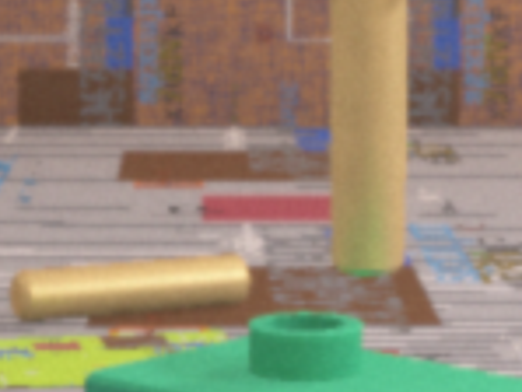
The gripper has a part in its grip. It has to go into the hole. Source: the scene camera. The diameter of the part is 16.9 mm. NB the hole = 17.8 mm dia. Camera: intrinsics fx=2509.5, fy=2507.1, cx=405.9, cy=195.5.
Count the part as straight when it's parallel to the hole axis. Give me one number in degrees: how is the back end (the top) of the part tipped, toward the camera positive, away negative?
+5°

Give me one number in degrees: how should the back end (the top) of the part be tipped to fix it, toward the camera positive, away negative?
-5°

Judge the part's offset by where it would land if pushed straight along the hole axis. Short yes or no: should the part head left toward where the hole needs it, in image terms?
Yes
